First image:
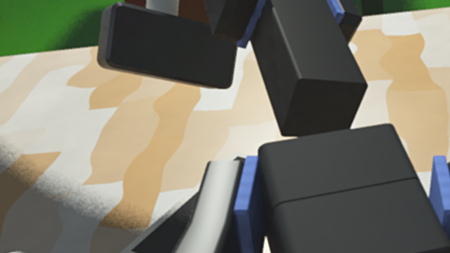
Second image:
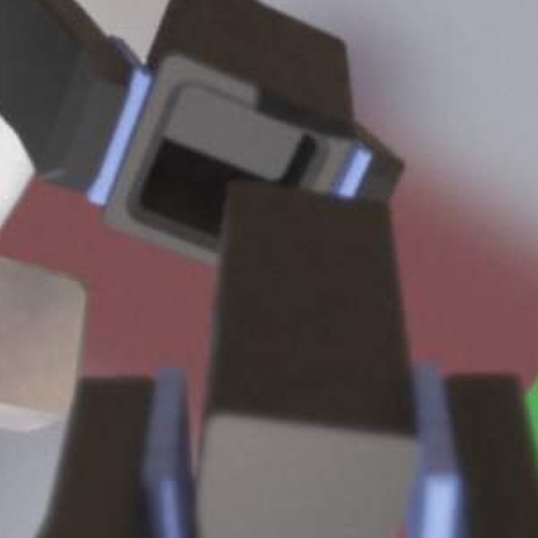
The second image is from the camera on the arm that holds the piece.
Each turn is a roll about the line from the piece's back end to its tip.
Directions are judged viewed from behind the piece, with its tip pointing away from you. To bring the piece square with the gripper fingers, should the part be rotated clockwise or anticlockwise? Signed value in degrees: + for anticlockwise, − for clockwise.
10

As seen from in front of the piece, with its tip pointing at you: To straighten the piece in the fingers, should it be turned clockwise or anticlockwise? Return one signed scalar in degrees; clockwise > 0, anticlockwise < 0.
10

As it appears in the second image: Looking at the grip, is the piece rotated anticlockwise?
no

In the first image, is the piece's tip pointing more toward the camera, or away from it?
toward

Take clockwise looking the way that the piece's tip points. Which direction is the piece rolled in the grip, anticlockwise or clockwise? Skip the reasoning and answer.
clockwise
